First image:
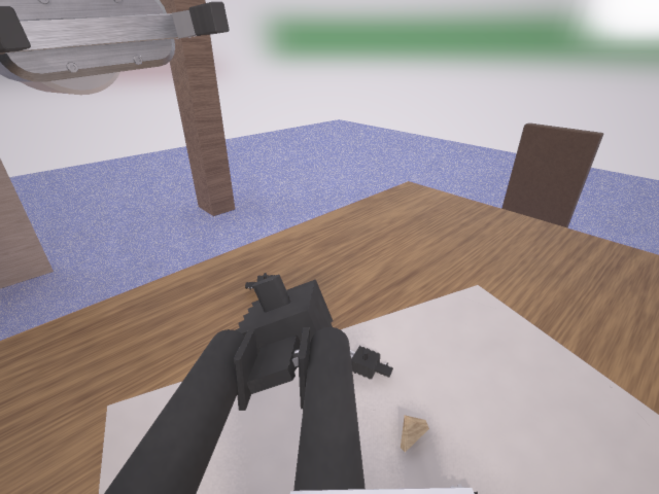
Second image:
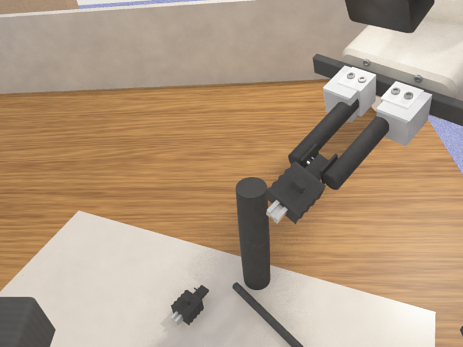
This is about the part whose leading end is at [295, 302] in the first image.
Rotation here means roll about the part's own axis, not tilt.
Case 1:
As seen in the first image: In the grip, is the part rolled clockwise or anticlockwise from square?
anticlockwise
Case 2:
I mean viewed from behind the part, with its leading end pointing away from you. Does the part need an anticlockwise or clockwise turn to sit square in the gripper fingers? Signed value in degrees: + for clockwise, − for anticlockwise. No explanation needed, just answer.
20
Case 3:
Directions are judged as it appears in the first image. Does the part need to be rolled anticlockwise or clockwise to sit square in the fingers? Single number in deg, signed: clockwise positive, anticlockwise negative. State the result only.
20
